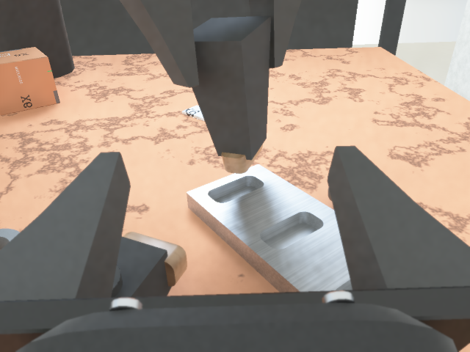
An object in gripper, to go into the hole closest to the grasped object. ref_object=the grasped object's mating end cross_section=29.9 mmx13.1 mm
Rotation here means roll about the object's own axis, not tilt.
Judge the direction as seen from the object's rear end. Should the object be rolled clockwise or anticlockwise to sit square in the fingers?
Clockwise
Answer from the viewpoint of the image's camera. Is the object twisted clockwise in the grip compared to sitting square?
No
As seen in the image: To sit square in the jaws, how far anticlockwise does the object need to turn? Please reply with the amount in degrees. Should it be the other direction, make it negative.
-29
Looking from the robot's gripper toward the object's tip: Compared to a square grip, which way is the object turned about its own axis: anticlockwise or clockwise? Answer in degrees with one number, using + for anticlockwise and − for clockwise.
+29
